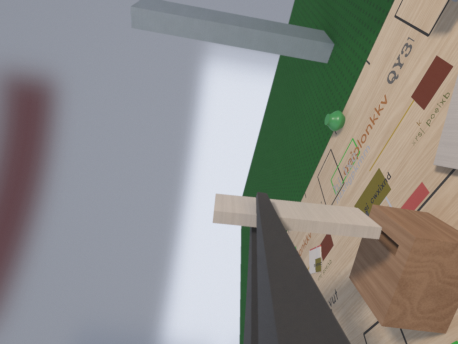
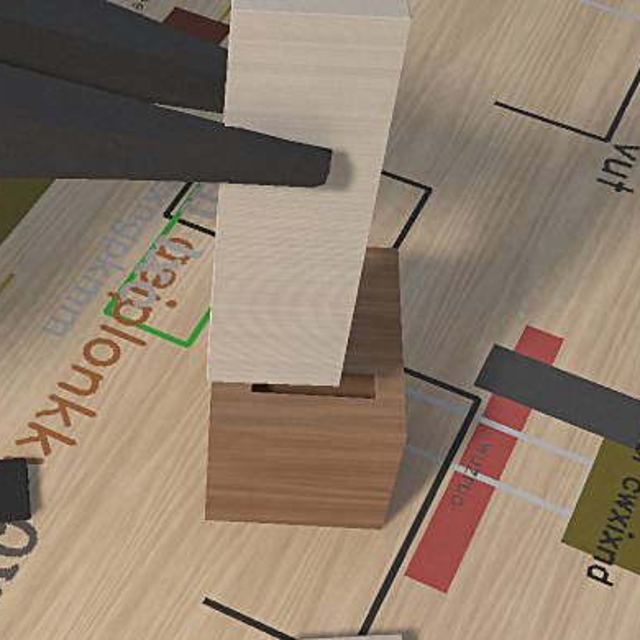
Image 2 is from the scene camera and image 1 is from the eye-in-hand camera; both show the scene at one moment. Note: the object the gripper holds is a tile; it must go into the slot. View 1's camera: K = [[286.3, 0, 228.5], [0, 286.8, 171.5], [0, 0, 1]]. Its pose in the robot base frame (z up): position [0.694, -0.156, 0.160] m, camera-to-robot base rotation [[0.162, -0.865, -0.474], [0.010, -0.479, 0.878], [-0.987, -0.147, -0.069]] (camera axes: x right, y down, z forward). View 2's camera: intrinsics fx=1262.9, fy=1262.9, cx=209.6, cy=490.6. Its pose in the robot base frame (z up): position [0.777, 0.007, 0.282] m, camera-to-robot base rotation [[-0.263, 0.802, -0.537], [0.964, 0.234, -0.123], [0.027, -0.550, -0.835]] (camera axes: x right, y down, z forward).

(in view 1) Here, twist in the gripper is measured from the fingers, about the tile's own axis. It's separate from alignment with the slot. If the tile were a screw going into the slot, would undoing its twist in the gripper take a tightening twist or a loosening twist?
It would take a tightening twist of 16 degrees.
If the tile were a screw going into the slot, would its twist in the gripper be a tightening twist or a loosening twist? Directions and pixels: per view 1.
It would be a loosening twist of 16 degrees.
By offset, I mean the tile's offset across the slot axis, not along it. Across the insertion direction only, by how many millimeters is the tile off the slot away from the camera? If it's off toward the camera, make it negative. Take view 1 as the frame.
-15.8 mm
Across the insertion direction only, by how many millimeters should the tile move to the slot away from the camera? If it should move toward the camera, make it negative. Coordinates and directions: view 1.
+15.8 mm
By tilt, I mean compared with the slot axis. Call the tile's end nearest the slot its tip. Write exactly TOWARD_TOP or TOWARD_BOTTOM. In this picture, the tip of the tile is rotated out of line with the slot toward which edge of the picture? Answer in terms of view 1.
TOWARD_TOP
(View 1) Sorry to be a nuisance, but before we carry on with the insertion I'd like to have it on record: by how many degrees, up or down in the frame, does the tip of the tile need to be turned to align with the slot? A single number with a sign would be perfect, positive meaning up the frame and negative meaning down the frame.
-2°
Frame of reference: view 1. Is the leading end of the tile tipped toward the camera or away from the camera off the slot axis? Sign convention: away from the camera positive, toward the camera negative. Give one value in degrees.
-2
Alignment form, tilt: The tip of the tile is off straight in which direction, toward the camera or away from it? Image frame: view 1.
The tip is off straight by 2° toward the camera.
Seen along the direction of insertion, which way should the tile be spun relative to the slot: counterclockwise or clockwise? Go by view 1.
It should be spun clockwise.
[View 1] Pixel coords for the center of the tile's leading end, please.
[367, 222]
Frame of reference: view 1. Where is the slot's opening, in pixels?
[383, 238]
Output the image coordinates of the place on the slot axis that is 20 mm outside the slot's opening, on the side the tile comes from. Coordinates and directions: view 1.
[353, 234]
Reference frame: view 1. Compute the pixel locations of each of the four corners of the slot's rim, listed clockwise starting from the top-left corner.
[373, 222], [398, 245], [394, 256], [369, 232]
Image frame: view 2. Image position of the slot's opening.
[313, 382]
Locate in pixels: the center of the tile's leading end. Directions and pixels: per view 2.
[272, 372]
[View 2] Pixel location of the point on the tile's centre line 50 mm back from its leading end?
[295, 198]
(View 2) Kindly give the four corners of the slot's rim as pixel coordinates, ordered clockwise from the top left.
[253, 366], [375, 373], [375, 398], [252, 391]
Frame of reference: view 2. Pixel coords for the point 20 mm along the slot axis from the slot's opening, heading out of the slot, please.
[322, 328]
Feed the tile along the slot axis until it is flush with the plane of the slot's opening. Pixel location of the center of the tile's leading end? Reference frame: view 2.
[266, 426]
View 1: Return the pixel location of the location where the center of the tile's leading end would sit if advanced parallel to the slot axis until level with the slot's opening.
[400, 227]
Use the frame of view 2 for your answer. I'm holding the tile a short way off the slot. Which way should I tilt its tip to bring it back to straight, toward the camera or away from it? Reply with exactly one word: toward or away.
away
